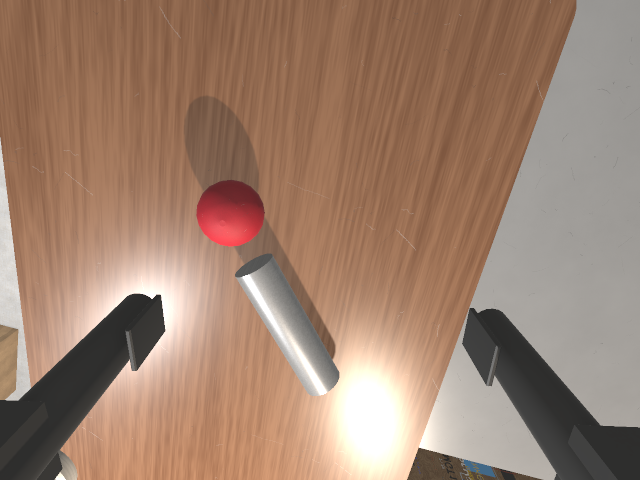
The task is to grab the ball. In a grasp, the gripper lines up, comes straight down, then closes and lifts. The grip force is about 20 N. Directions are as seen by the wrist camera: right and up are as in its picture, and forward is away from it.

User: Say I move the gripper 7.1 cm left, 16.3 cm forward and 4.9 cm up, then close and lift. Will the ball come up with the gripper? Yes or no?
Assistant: Yes
